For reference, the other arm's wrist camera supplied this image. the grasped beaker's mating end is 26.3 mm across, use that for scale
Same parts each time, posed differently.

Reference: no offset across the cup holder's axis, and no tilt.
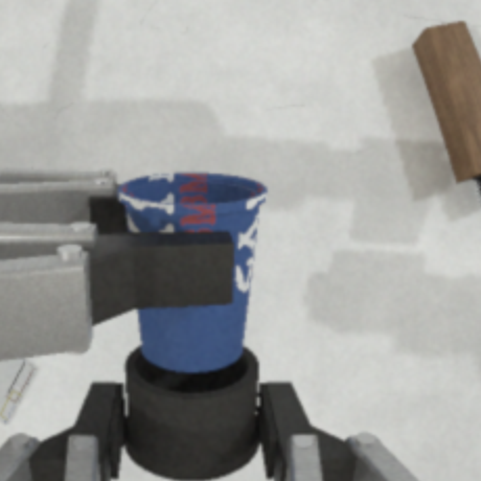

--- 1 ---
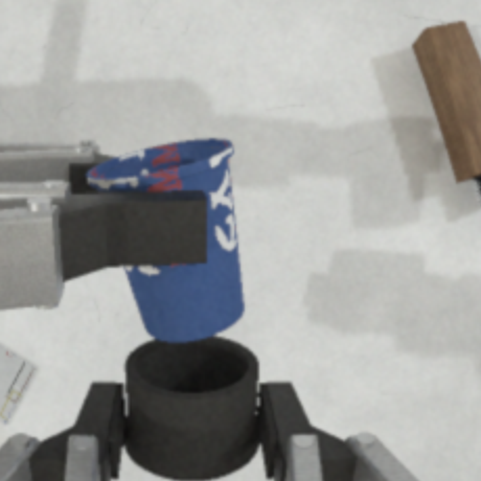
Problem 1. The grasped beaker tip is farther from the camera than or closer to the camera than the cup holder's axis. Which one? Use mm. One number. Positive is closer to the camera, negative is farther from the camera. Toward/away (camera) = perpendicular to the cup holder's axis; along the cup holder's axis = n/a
-2.2

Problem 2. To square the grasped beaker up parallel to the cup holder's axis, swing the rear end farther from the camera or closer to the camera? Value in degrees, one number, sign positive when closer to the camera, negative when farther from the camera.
-1

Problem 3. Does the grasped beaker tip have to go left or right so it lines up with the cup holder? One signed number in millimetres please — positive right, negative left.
-0.6

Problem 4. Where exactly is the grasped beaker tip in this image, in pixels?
[194, 316]

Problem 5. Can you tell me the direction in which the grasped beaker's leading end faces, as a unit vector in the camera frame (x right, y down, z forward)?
[0.20, 0.93, 0.30]

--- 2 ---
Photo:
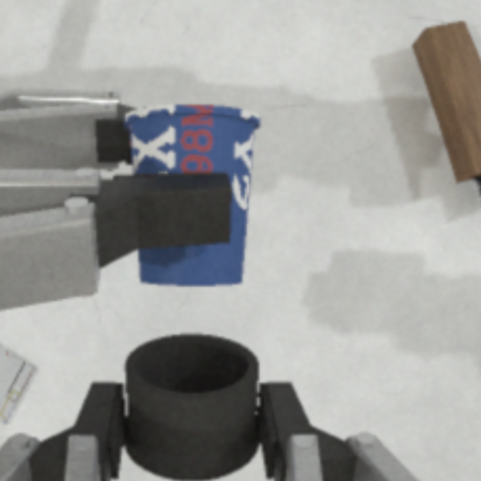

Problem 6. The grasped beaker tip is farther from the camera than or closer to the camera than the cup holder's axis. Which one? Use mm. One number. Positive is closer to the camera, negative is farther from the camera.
-4.6

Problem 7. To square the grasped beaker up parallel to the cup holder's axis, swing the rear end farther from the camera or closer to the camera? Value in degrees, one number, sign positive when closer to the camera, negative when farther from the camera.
17

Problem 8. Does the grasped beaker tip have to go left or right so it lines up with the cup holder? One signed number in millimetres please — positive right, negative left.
0.3

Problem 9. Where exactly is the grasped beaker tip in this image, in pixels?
[191, 282]

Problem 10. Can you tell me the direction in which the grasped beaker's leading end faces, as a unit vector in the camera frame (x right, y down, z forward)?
[-0.01, 1.00, -0.01]

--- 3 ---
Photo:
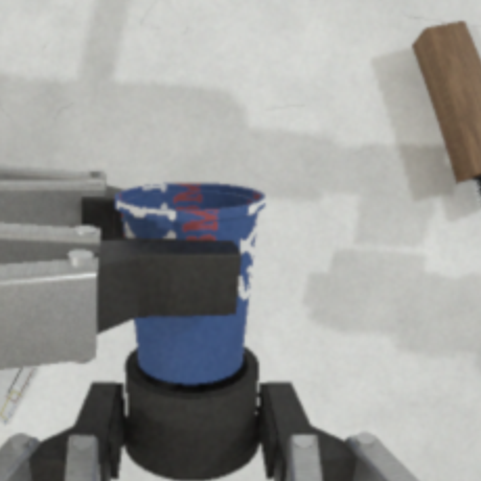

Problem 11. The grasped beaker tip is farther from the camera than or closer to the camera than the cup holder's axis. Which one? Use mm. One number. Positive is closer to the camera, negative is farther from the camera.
4.2

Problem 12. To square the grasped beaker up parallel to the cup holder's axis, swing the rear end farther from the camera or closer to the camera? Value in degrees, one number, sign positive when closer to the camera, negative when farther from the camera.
3

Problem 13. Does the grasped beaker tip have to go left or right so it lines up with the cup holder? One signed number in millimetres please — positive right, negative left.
0.4

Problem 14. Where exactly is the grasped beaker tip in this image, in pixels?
[190, 359]

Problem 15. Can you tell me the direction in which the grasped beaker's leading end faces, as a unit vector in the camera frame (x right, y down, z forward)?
[0.01, 0.97, 0.25]

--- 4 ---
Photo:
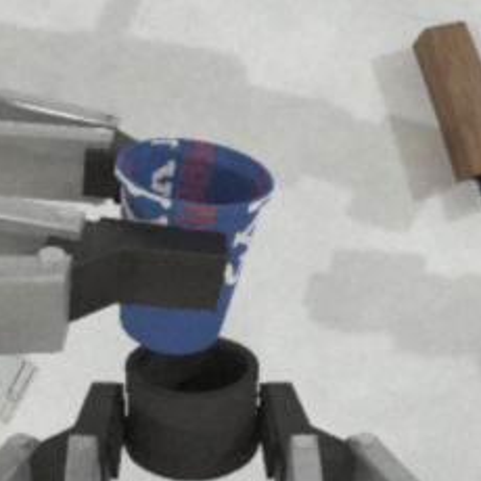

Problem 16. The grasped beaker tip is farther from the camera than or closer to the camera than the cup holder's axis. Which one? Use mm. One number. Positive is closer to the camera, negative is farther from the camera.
0.0

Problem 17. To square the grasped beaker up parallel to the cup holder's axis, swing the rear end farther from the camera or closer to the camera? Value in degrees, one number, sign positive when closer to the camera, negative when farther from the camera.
-13

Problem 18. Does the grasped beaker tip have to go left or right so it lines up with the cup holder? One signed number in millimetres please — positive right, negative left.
5.5

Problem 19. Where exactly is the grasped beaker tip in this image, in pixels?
[170, 319]

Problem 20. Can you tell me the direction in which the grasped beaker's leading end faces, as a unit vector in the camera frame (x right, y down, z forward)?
[-0.14, 0.86, 0.49]

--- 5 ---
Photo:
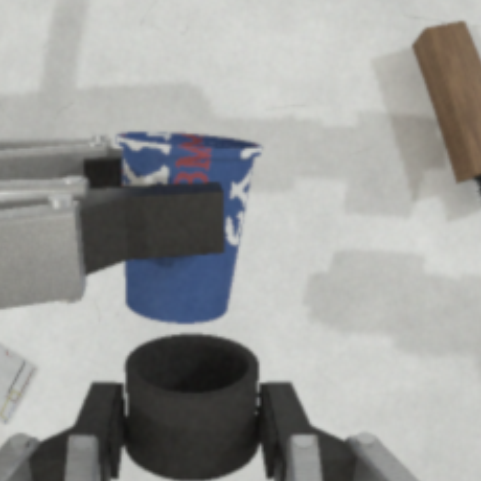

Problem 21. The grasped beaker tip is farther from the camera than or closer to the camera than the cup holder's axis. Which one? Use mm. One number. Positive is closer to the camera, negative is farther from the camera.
-3.0

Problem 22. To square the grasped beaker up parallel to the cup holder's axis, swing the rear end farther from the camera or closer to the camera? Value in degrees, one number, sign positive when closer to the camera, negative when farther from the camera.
3

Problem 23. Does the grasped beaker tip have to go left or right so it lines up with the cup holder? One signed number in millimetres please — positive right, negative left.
4.0

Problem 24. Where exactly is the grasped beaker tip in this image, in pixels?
[176, 304]

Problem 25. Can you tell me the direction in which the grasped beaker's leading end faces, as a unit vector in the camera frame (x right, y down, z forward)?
[-0.08, 0.97, 0.24]

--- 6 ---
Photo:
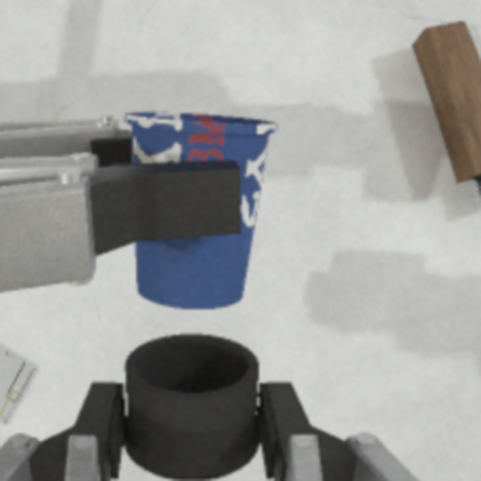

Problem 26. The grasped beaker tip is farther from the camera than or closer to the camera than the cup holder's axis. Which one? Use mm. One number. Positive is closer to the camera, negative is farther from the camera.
2.0

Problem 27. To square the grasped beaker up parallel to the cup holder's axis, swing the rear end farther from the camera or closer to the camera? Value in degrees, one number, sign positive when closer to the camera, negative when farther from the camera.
3

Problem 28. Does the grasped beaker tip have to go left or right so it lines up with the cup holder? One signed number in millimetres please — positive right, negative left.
0.6

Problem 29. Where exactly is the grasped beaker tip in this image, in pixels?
[190, 290]

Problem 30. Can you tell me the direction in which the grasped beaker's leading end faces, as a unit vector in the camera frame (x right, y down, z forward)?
[-0.06, 0.97, 0.24]

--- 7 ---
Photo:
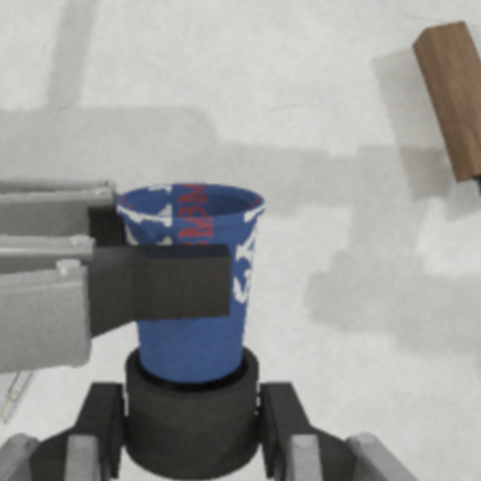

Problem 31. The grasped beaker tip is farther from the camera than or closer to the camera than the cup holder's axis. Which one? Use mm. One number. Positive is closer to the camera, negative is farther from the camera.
-0.1

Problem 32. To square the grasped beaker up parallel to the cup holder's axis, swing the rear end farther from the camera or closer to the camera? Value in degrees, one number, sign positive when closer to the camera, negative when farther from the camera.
0

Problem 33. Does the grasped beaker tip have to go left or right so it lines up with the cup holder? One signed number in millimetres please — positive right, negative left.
0.4

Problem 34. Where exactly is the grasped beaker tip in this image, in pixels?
[190, 356]

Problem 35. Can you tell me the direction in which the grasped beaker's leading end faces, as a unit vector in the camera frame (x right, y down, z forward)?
[0.00, 0.96, 0.29]
